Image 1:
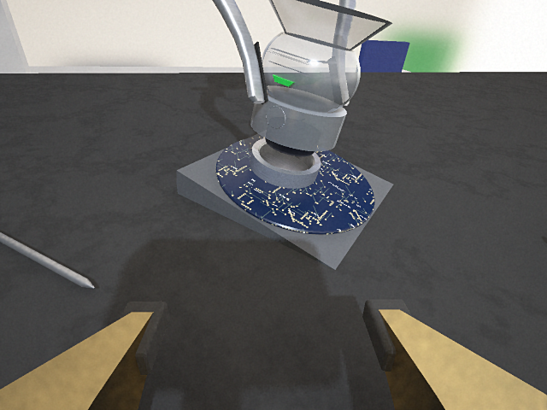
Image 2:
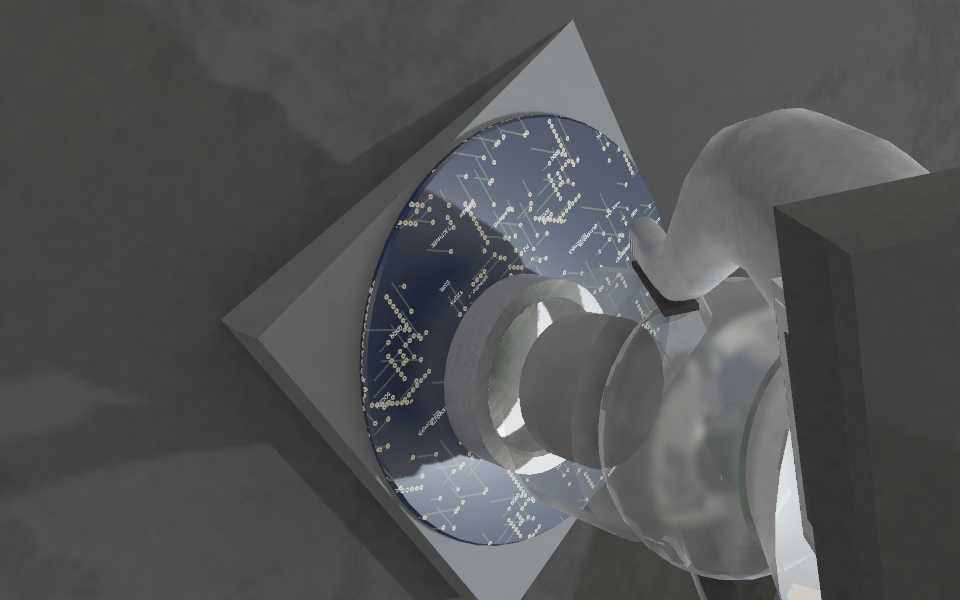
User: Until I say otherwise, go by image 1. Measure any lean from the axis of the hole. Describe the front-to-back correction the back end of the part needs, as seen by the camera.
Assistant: Leaning toward the camera
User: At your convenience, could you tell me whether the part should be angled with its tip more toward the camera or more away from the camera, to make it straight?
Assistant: Away
